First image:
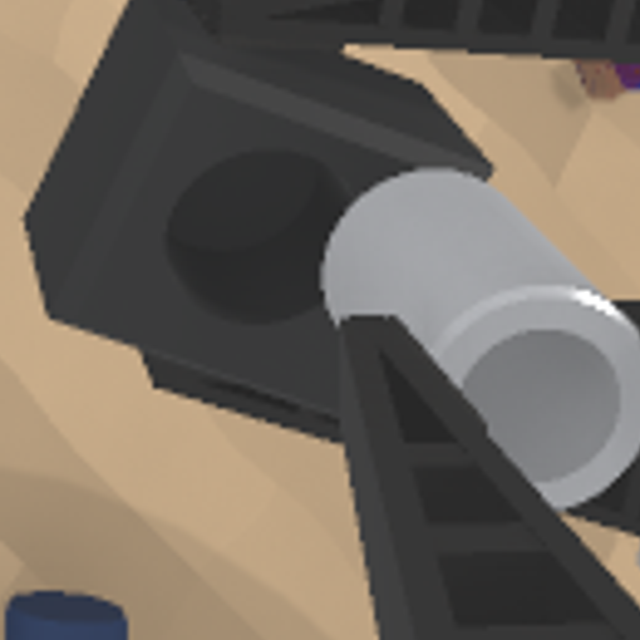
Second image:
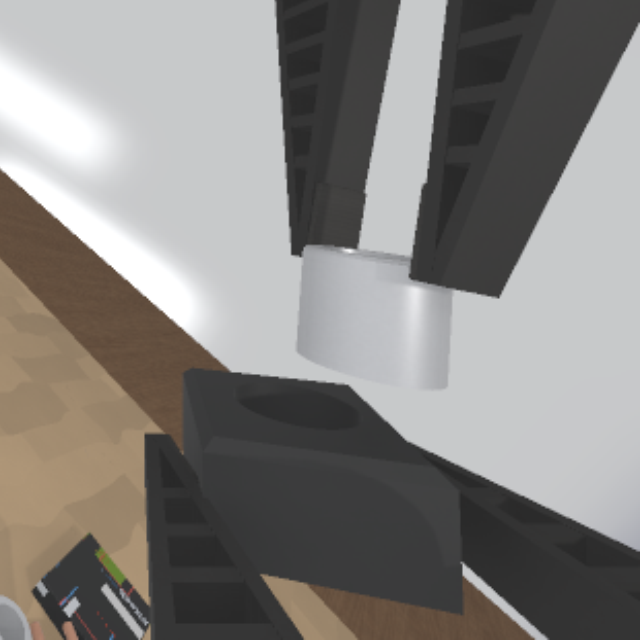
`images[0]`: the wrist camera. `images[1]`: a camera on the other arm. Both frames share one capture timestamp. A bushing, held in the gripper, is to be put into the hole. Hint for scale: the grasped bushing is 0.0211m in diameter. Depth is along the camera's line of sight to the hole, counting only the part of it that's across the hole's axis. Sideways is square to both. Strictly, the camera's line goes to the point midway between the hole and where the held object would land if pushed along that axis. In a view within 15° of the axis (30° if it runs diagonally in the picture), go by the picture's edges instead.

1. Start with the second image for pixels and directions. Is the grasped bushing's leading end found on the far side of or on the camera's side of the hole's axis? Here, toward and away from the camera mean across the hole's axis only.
Camera's side
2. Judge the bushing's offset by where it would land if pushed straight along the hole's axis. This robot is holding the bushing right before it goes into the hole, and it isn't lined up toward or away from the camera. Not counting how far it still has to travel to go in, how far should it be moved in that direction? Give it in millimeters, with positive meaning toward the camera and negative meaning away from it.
-6.6 mm
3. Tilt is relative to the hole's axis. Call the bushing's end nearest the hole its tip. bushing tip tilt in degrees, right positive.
-4
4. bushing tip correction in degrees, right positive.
4
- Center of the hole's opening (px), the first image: [263, 238]
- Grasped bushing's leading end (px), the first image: [427, 270]
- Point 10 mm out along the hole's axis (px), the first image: [296, 303]
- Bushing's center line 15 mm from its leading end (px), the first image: [510, 372]
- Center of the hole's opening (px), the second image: [294, 403]
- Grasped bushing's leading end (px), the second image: [366, 365]
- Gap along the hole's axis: 11.4 mm
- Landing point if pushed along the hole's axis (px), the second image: [368, 433]
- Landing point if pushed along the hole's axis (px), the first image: [378, 198]
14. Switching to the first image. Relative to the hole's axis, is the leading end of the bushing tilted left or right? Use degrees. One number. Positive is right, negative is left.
-3
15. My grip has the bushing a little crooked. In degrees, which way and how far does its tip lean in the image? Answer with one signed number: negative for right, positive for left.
3°
